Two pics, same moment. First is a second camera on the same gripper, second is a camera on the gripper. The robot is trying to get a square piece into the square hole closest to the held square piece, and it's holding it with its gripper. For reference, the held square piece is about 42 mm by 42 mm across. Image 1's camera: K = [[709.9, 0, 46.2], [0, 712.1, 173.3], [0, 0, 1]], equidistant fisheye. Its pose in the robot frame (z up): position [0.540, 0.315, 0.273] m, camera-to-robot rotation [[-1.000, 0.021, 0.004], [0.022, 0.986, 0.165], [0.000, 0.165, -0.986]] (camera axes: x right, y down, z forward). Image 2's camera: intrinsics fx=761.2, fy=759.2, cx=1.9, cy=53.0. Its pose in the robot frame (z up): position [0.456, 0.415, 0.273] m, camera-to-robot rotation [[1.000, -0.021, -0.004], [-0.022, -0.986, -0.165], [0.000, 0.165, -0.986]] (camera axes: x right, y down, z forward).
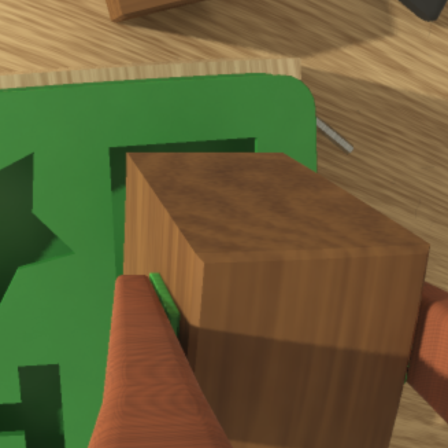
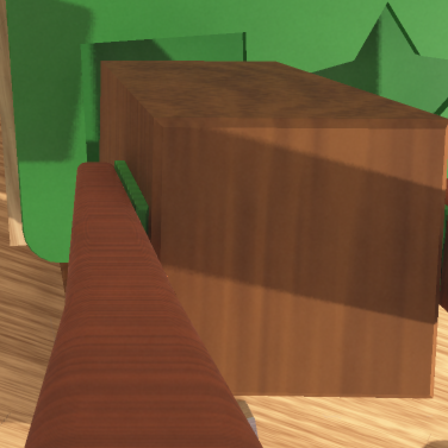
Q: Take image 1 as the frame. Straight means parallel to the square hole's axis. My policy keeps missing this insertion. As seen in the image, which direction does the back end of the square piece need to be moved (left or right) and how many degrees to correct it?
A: Left, 2 degrees
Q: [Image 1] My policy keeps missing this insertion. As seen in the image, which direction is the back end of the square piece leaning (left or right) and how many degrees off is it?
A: Right, 2 degrees
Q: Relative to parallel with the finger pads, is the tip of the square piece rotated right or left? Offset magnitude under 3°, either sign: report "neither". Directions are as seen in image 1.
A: neither
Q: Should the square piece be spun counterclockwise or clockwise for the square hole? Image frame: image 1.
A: Counterclockwise
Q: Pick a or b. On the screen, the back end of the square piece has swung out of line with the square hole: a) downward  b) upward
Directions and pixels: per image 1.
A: a
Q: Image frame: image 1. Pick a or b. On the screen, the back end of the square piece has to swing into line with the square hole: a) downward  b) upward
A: b
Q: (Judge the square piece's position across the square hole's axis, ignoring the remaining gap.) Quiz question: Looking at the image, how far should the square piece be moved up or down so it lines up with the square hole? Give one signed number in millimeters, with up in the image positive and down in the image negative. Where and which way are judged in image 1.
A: -1.5 mm
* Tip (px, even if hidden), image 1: (201, 228)
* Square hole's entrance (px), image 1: (187, 216)
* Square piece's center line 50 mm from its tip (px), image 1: (258, 303)
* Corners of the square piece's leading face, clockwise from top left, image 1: (130, 156), (276, 155), (264, 294), (125, 299)
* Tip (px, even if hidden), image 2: (184, 144)
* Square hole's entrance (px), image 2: (166, 118)
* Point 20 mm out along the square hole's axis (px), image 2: (183, 138)
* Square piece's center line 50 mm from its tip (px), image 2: (242, 205)
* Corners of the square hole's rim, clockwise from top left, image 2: (80, 44), (245, 32), (249, 189), (89, 201)
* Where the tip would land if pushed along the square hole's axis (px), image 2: (166, 123)
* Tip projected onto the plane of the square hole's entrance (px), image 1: (186, 211)
